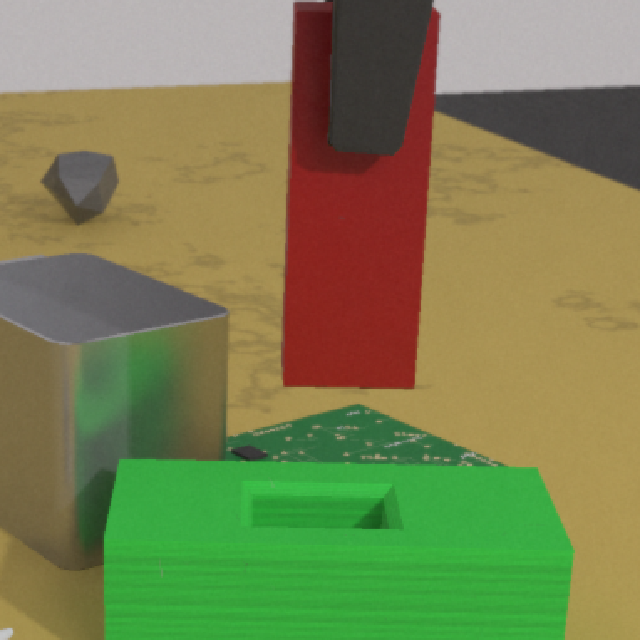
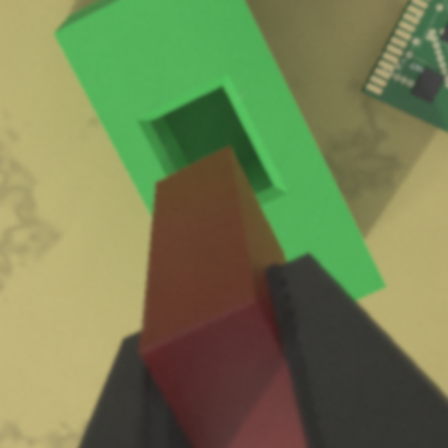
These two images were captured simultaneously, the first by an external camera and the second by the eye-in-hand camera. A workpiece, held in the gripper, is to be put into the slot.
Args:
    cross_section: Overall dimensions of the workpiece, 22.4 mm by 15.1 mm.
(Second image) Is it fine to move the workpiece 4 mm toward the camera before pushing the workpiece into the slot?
Yes. It's already straight, so go ahead.
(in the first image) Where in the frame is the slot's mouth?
[320, 504]
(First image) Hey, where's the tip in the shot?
[346, 374]
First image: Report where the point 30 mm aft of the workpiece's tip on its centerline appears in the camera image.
[354, 204]
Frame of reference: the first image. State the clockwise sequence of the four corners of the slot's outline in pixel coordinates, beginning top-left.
[252, 484], [383, 487], [391, 525], [252, 521]
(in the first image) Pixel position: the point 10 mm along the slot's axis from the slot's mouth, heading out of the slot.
[322, 453]
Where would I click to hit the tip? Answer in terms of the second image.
[219, 216]
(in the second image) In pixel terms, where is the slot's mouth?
[212, 156]
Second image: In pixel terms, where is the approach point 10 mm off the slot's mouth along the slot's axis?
[214, 171]
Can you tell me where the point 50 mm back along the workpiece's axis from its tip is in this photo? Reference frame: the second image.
[234, 354]
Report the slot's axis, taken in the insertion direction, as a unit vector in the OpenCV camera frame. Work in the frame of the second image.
[0.03, -0.18, 0.98]
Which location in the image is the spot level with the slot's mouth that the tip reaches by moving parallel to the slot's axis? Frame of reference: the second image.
[215, 172]
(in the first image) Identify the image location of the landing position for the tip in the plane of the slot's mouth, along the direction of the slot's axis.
[339, 507]
